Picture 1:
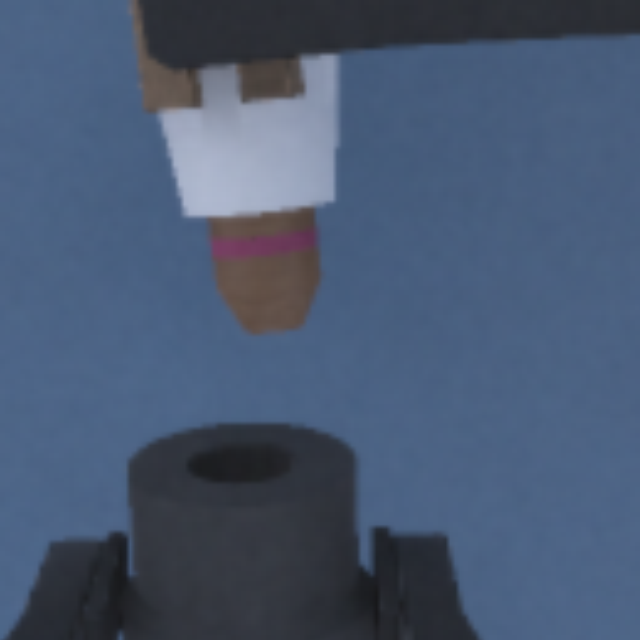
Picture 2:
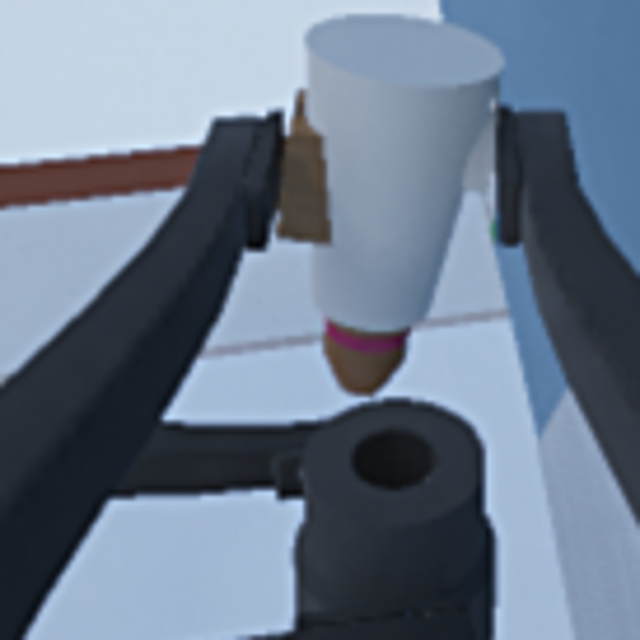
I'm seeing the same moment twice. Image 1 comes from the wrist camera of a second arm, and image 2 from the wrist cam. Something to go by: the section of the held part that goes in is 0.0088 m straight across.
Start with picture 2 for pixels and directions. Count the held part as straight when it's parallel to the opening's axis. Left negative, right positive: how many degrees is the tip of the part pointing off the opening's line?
-8°
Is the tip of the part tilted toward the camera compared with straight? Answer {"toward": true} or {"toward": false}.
{"toward": true}
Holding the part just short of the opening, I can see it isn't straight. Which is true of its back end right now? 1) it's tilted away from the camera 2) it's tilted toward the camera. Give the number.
1
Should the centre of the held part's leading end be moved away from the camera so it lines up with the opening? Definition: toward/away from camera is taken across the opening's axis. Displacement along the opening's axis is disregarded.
yes
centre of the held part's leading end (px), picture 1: [274, 328]
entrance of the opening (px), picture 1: [242, 462]
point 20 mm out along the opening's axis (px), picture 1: [232, 240]
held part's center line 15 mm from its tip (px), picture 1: [253, 145]
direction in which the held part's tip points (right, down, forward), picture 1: [0.10, 0.97, 0.22]
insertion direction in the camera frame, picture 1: [0.02, 0.93, 0.36]
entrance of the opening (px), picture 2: [394, 457]
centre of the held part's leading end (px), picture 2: [360, 383]
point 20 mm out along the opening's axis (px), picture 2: [393, 308]
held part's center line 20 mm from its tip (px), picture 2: [383, 211]
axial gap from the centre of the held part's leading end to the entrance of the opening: 13.5 mm
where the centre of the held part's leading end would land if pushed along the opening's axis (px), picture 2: [362, 484]
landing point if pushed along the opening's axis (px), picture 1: [279, 478]
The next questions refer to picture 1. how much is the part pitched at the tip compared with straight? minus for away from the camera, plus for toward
+8°
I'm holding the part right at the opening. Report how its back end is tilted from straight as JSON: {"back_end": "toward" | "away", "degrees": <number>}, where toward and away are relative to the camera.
{"back_end": "away", "degrees": 8}
